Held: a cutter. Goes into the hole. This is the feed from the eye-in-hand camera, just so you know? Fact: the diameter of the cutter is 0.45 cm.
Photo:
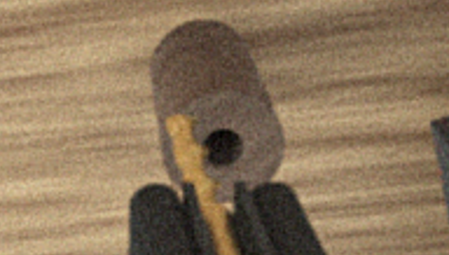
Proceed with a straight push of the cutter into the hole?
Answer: Not yet. Tilt the cutter's back end 2 degrees left and 2 degrees away from the camera, pivoting on its leading end. Shift the cutter 4.7 mm right and 7.1 mm away from the camera. Then push it straight in.
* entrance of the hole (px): (223, 148)
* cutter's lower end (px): (182, 121)
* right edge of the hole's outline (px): (244, 143)
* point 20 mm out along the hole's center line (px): (241, 212)
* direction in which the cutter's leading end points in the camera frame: [0.01, -0.43, 0.90]
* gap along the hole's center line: 3.1 mm
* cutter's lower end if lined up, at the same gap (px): (225, 157)
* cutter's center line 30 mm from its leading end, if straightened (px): (203, 222)
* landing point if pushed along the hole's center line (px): (180, 113)
